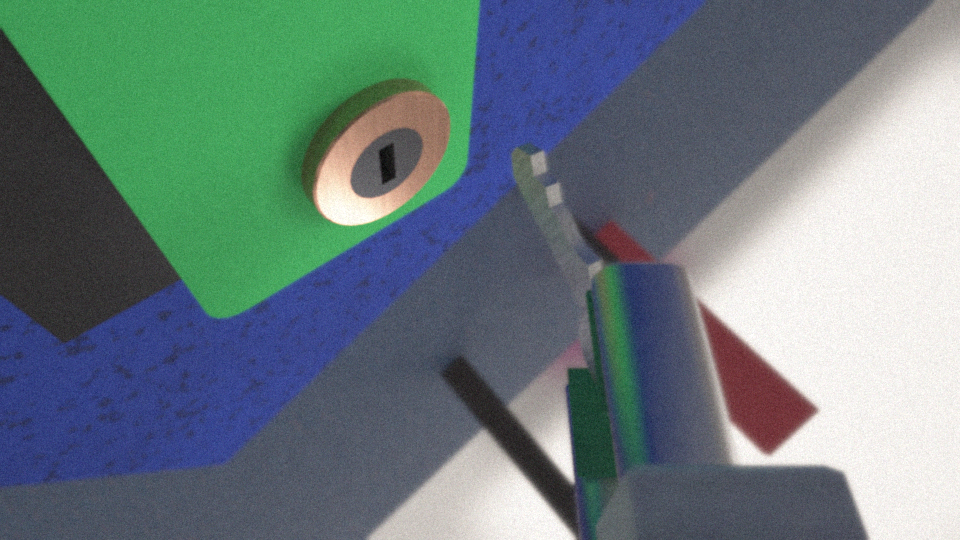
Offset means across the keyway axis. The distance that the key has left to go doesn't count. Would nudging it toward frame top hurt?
Yes

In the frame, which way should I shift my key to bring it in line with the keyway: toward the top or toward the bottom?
bottom

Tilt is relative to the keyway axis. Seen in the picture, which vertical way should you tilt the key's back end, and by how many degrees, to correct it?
Up, 18°

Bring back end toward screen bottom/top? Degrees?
Toward screen top, 18°

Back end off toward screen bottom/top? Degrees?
Toward screen bottom, 18°

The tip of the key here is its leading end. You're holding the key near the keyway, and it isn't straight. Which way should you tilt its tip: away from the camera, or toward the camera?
away

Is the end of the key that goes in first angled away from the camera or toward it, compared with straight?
toward

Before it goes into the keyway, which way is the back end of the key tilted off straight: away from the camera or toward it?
The back end is tilted 12° away from the camera.

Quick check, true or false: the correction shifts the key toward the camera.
True

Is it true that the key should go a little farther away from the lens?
No

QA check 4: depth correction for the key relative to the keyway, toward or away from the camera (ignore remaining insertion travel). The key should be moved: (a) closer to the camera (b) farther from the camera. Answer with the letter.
a
